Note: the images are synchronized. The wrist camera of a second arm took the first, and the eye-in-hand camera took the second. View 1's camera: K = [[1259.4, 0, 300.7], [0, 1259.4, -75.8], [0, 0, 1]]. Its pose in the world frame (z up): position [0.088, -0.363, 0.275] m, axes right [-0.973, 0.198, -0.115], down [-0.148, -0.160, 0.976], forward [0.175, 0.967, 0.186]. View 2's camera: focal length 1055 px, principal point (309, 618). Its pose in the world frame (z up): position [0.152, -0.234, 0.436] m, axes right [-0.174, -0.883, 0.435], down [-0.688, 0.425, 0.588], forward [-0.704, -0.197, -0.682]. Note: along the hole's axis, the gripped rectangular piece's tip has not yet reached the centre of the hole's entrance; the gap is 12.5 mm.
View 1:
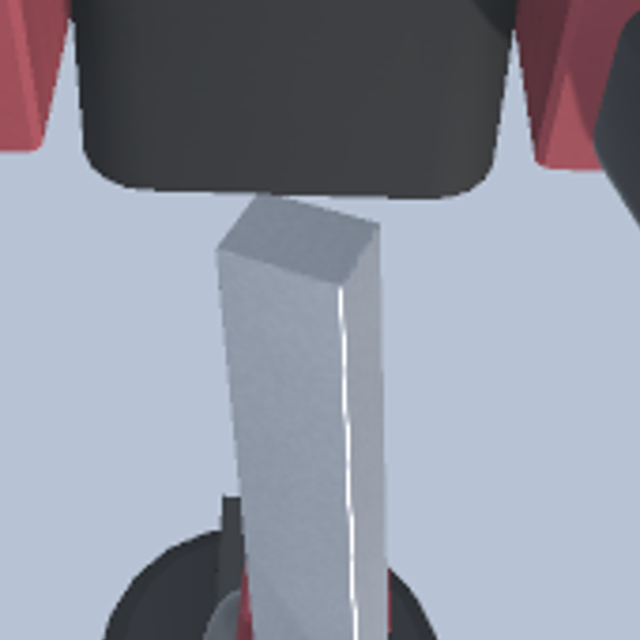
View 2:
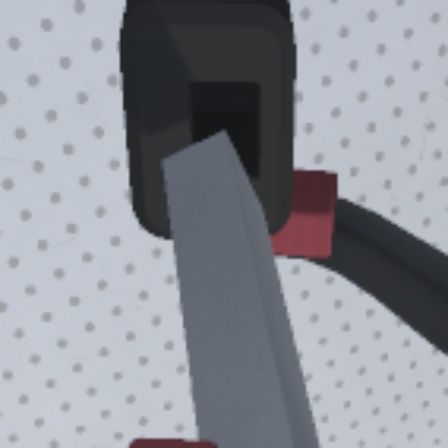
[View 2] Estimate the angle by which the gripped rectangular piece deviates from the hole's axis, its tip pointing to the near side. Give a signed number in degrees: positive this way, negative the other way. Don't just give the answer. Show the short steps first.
If it were straight, the gripped rectangular piece would be seen about 23° from end-on
It's seen about 27° from end-on
Its tail end leans 27 - 23 = 4° to the far side, so its tip points to the near side
So: 4

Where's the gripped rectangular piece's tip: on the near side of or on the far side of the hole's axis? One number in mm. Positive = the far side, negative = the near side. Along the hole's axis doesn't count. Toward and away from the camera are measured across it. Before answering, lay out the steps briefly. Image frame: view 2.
View 2: tip at (214, 186), hole at (225, 131)
View 1: tip at (298, 235), hole at (281, 127)
Let g be the gap along the axis, d the offset away from view 2's camera, and s the offset to the right in view 2
s ≈ -1.3 mm
In view 2 it looks 5.8 mm out along the axis: 0.35 g + 0.94 d + 0.01 s = 5.8
In view 1 it looks 8.4 mm out along the axis: 0.74 g - 0.01 d + 0.67 s = 8.4
Solving: g = 12.5 mm, d = 1.5 mm
So: 1.5

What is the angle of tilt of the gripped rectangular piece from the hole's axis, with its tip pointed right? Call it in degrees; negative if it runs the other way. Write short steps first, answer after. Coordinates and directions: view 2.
Tip at (214, 186)
30 mm back along its center line: (242, 337)
If it were straight, that would be at (212, 317)
The difference has a component of 30.0 px right
At about 10.35 px/mm, that's 30.0 / 10.35 = 2.9 mm
Its tail end leans asin(2.9 / 30) = 6° that way, so its tip points left
So: -6

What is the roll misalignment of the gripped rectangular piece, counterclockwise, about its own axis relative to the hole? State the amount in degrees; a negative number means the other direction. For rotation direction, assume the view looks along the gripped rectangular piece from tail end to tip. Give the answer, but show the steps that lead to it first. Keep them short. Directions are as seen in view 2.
Across its tip, its midline runs from (183, 201) to (245, 171)
Matched to the hole, that would run from (179, 187) to (248, 185)
So it's rolled about 24° counterclockwise
So: 24

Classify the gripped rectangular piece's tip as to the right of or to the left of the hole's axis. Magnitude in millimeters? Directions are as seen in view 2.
Left, 1.3 mm

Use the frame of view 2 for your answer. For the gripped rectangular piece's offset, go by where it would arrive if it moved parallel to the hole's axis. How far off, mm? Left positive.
1.3 mm

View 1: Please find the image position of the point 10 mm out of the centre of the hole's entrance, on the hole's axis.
(278, 224)

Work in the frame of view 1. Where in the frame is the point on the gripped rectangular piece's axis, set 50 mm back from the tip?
(321, 629)

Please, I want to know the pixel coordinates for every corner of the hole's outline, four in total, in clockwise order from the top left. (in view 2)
(189, 82), (258, 83), (258, 177), (193, 177)

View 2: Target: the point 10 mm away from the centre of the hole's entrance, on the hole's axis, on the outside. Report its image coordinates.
(225, 164)

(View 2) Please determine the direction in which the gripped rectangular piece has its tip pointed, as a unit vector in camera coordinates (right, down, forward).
[-0.15, -0.75, 0.64]

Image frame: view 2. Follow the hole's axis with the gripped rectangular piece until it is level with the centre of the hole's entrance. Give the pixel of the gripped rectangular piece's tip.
(214, 144)

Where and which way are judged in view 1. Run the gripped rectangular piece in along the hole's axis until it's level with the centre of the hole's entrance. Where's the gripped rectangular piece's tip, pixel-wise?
(303, 116)
